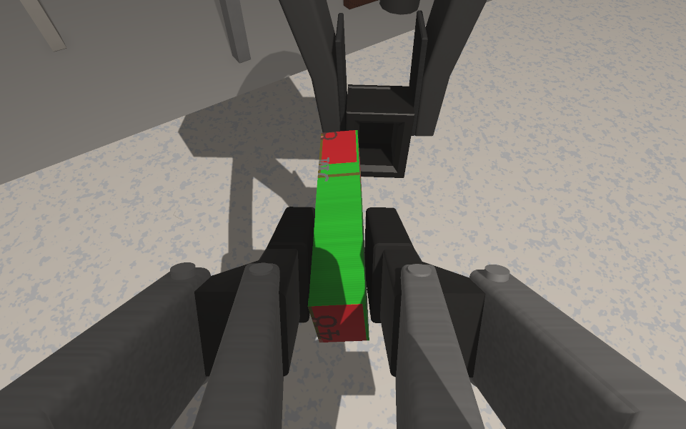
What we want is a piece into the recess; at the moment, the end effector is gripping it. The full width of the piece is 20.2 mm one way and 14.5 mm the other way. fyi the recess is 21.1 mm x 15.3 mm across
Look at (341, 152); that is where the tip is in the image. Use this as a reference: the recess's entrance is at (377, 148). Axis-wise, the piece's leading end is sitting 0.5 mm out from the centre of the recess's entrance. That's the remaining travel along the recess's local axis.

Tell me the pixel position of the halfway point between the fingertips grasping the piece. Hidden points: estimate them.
(340, 239)
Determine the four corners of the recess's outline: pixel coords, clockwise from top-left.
(359, 125), (399, 126), (393, 168), (357, 167)
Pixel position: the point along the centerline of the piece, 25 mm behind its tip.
(341, 193)
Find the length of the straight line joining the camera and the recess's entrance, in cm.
15.3 cm
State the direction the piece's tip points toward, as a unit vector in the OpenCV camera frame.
[0.00, -0.72, 0.70]
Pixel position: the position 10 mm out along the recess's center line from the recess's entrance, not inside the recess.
(377, 163)
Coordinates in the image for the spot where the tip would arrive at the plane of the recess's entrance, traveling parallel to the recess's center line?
(341, 151)
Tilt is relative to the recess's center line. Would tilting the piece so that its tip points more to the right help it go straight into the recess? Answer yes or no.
yes
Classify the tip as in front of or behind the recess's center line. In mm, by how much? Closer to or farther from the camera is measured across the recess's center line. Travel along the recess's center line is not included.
Behind, 2 mm
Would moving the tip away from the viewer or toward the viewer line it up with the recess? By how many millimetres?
Toward, 2 mm
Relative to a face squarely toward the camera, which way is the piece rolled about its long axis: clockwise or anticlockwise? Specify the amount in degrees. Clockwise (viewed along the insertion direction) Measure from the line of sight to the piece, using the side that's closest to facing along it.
Anticlockwise, 6°
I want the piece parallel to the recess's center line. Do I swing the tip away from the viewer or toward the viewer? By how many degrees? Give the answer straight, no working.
0°
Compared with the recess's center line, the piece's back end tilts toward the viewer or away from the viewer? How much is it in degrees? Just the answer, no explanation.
0°
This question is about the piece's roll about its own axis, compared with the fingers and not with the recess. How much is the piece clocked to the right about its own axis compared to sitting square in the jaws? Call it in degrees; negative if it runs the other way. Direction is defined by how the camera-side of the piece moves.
-6
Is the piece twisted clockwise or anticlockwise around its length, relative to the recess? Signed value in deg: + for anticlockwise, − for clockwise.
6
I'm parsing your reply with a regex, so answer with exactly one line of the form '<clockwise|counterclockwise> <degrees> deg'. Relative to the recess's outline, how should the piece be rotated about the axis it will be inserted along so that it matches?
clockwise 6 deg
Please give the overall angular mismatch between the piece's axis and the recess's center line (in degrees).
2°
